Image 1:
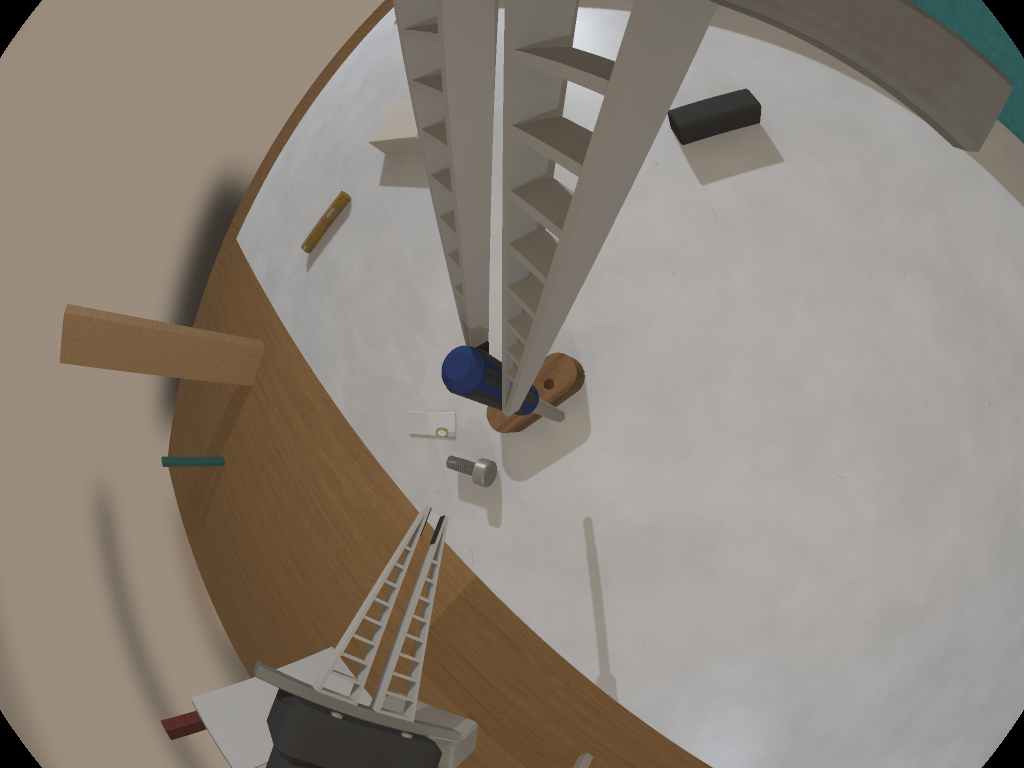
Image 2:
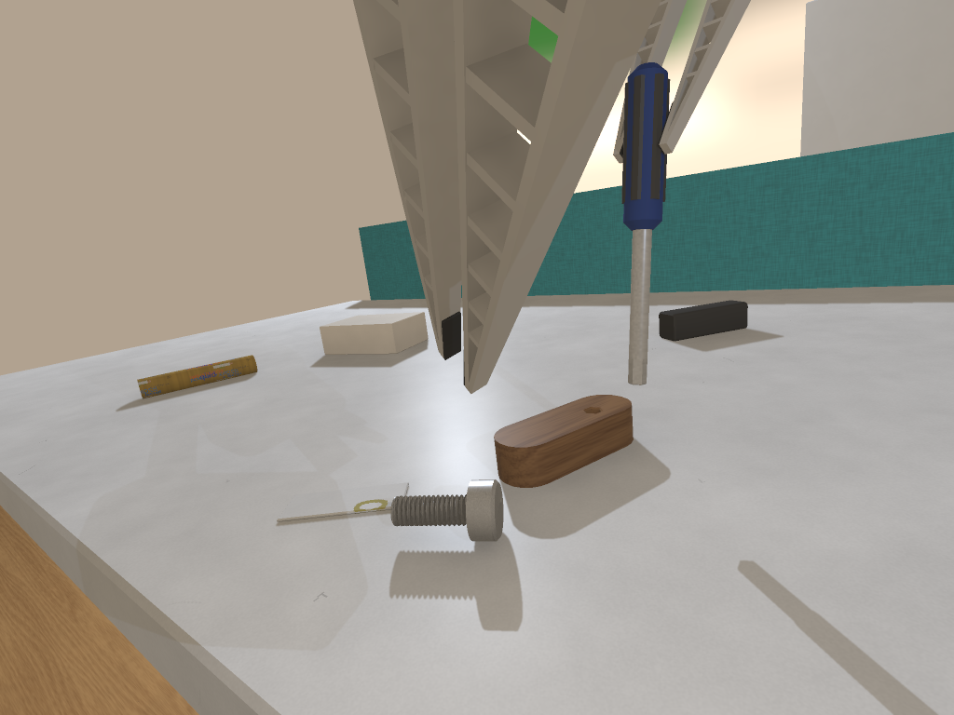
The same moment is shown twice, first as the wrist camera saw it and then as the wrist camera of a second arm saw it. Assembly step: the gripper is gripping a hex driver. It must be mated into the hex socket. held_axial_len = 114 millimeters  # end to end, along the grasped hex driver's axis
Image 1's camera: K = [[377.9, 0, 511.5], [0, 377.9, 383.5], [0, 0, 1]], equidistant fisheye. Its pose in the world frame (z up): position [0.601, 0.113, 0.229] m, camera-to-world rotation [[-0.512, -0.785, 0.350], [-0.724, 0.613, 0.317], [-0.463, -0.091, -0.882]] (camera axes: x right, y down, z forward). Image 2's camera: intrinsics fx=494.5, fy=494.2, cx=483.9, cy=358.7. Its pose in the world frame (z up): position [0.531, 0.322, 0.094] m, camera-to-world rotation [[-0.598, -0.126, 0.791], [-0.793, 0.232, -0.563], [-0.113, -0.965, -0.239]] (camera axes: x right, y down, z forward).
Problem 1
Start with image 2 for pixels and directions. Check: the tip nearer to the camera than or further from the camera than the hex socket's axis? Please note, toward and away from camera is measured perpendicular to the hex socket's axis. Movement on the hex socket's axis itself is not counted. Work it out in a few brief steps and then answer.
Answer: Image 2: tip at (637, 383), hex socket at (593, 410)
Image 1: tip at (559, 416), hex socket at (548, 384)
Let g be the gap along the axis, d the offset away from image 2's camera, and s the offset to the right in image 2
s ≈ 17.9 mm
In image 2 it looks 9.4 mm out along the axis: 0.94 g + 0.35 d - 0.02 s = 9.4
In image 1 it looks 15.7 mm across the axis (down is positive): -1.0 d = 15.7
Solving: g = 16.2 mm, d = -15.7 mm
Answer: nearer

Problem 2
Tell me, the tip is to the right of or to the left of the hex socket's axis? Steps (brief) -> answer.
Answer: Tip at (637, 383), hex socket at (593, 410)
Gap along the axis ≈ 16.3 mm
Pushed straight in, it lands at (638, 423)
Its miss has a component of 44.8 px to the right
Scale that way ≈ 2.51 px/mm
Offset = 44.8 / 2.51 = 17.8 mm
Answer: right

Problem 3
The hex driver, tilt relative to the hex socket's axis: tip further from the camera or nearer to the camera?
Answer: nearer
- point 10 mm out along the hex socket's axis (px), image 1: (542, 382)
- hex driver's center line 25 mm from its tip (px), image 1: (547, 410)
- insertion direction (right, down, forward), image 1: [0.46, 0.09, 0.88]
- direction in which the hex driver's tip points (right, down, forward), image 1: [0.36, 0.20, 0.91]
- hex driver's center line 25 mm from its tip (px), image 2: (639, 318)
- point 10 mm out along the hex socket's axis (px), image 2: (591, 388)
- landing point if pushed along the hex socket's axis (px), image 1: (569, 416)
